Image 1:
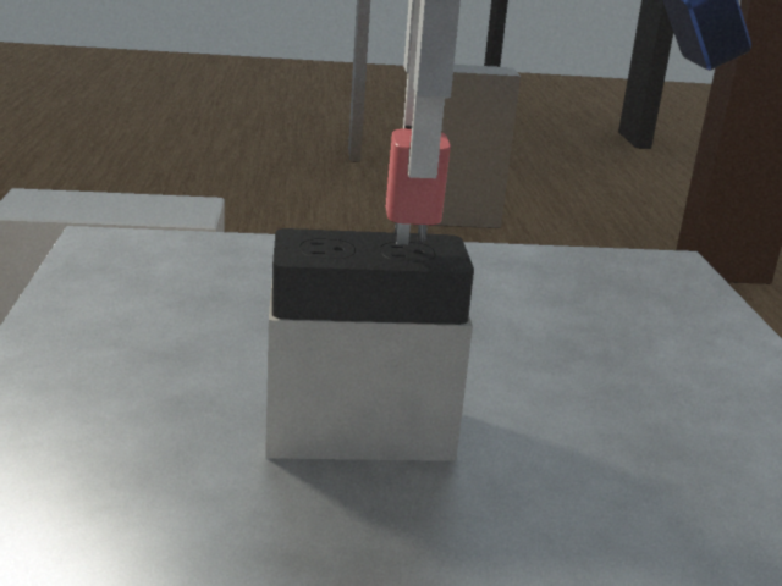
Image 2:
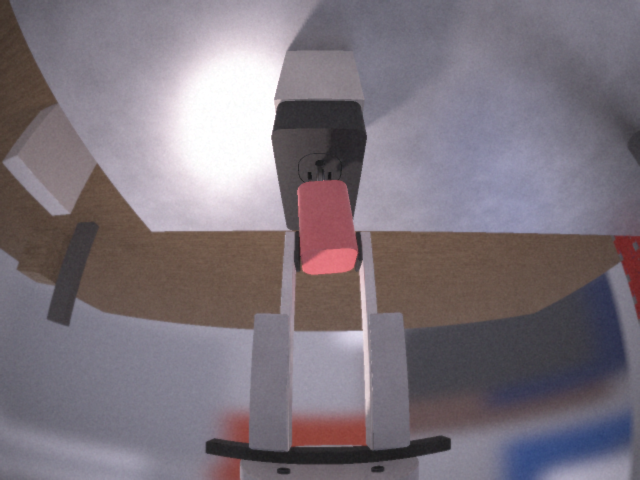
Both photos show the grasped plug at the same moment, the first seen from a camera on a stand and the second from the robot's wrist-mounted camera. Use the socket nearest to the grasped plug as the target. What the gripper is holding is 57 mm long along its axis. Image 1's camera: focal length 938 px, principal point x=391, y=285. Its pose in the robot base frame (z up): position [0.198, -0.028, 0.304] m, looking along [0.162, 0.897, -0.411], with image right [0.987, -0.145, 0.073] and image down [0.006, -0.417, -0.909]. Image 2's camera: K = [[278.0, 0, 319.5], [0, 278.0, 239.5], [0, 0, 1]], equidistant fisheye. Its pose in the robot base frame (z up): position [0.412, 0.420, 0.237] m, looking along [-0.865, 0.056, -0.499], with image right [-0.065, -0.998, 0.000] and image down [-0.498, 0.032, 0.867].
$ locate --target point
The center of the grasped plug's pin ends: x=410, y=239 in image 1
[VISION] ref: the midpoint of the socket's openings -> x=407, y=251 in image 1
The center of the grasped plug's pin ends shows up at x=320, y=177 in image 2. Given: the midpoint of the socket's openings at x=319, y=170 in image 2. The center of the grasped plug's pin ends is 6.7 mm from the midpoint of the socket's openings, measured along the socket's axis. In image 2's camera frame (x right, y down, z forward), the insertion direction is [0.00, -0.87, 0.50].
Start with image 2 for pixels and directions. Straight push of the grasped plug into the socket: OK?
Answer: Not yet. Swing the grasped plug's back end 5 deg left, pivoting on its leading end. Move the grasped plug 0.9 mm away from the camera. Then guide it straight in.
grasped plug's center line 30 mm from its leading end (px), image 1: x=416, y=187
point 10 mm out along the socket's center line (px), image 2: x=319, y=182
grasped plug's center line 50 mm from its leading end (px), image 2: x=328, y=250
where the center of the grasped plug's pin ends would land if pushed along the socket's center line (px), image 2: x=320, y=169
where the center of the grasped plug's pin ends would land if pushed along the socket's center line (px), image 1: x=409, y=251
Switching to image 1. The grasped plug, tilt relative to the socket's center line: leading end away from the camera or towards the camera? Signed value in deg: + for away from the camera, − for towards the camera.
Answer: 5
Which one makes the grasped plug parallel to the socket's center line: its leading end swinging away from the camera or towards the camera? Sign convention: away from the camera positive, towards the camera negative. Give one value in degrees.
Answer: -5
